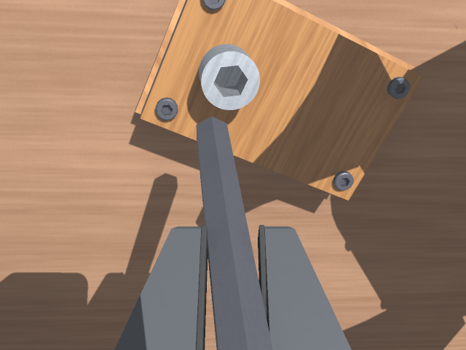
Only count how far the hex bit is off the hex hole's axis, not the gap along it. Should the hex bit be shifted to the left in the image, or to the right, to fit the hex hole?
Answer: It should be shifted to the right.
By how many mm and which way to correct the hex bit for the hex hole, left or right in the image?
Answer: 8 mm right
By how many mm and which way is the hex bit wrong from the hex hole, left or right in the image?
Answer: 8 mm left
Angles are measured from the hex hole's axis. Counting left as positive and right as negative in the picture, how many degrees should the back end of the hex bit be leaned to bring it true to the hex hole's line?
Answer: -4°
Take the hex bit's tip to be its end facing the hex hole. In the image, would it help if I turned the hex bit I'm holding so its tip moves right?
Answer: No
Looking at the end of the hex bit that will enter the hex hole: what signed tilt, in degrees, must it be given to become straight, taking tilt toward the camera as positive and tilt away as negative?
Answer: -12°
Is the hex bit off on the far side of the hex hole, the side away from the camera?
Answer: Yes
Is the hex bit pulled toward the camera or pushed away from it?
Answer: pushed
